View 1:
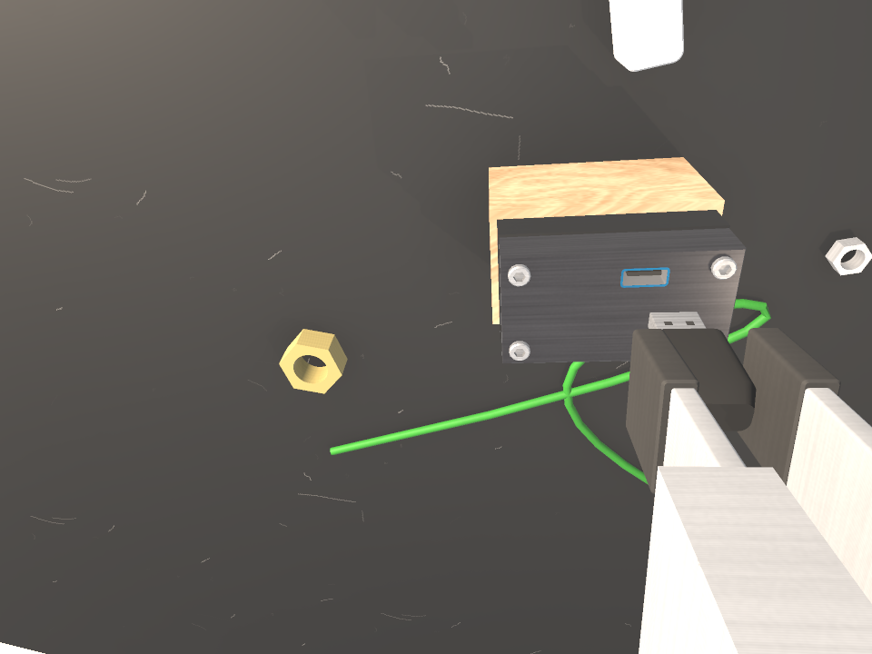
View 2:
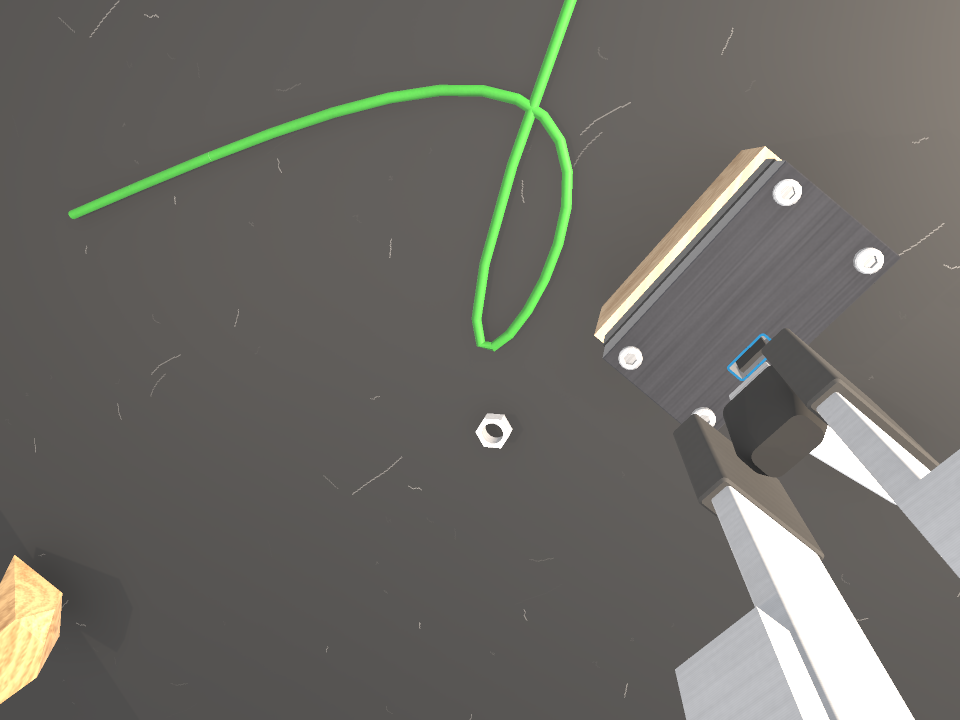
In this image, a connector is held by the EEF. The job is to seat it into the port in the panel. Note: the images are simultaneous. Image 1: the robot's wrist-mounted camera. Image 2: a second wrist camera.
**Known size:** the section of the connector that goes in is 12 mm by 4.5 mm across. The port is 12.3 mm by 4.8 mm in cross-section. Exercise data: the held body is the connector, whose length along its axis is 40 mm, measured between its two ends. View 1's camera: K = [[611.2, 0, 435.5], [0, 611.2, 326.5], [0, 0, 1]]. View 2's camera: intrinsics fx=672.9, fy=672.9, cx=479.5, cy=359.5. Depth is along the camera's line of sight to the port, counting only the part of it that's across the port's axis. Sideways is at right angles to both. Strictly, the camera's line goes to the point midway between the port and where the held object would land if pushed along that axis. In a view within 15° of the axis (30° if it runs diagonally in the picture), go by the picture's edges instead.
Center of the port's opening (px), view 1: (644, 277)
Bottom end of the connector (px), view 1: (672, 319)
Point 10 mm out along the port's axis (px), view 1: (652, 294)
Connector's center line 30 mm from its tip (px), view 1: (706, 389)
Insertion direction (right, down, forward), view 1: [0.07, -0.52, 0.85]
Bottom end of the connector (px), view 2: (753, 384)
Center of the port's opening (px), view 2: (752, 357)
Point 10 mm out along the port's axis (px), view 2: (758, 367)
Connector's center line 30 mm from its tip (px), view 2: (777, 428)
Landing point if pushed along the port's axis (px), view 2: (741, 360)
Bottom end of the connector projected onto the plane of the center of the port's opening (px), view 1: (653, 281)
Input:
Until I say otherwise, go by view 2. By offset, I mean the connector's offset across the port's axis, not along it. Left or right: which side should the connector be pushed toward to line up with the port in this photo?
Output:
right
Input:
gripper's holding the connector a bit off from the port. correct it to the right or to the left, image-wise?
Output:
to the right
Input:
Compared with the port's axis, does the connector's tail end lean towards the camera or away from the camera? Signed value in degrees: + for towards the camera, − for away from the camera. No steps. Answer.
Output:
0
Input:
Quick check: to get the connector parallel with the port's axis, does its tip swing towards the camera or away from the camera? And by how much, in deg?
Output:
0°
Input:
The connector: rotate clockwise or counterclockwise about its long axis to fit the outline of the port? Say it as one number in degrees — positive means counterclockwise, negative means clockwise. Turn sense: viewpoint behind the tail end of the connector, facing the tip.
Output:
1
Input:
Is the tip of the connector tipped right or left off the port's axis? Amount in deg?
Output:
0°
